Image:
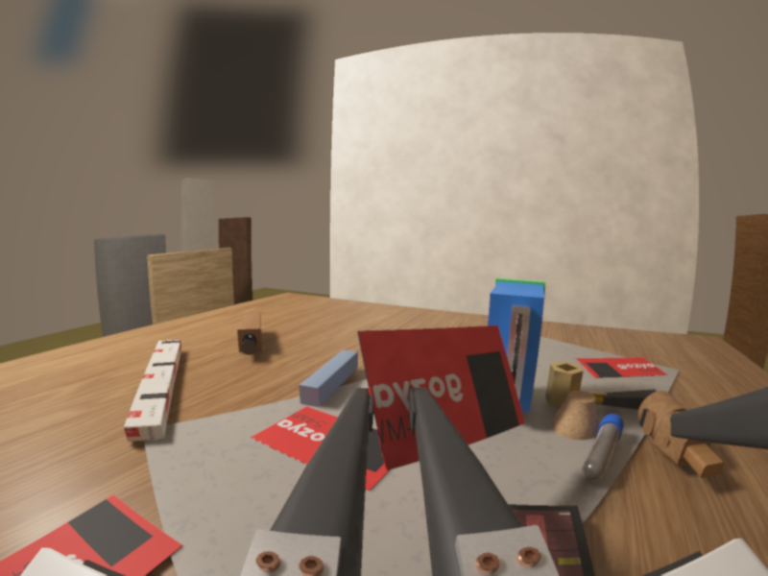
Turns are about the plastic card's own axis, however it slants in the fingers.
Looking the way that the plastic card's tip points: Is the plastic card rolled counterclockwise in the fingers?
Yes

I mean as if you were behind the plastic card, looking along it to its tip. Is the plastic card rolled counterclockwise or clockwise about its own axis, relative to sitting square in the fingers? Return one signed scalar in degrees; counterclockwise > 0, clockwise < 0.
21

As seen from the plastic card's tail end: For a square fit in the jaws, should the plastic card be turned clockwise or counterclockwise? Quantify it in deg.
Clockwise, 21°
